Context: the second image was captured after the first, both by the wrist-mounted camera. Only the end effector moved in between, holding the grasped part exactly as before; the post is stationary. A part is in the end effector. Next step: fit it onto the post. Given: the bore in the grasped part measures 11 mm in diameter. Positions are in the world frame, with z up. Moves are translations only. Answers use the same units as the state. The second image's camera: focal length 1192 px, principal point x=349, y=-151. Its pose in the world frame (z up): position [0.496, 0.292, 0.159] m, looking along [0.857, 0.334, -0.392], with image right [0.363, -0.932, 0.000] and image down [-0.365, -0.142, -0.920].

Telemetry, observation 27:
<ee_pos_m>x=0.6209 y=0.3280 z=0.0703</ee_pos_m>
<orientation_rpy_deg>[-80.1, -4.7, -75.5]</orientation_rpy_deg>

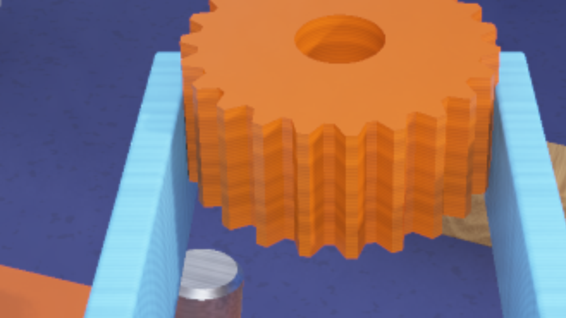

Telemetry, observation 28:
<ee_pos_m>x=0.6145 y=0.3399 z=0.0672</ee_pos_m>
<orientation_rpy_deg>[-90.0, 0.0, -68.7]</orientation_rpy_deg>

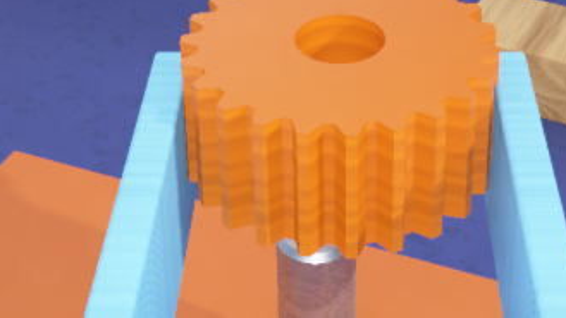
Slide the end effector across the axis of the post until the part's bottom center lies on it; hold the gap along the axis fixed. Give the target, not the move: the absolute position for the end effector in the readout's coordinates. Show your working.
Now at x=0.6145 y=0.3399 z=0.0672
Move by x=0.0012 y=0.0040 z=0.0000
x: 0.6145 + 0.0012 = 0.6157
y: 0.3399 + 0.0040 = 0.3439
z: 0.0672 + 0.0000 = 0.0672
Final answer: x=0.6157 y=0.3439 z=0.0672
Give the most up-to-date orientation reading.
[-90.0, 0.0, -68.7]
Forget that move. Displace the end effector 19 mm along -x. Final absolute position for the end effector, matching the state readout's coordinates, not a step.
x=0.5955 y=0.3399 z=0.0672
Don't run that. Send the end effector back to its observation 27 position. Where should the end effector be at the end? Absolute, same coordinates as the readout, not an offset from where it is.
x=0.6209 y=0.3280 z=0.0703
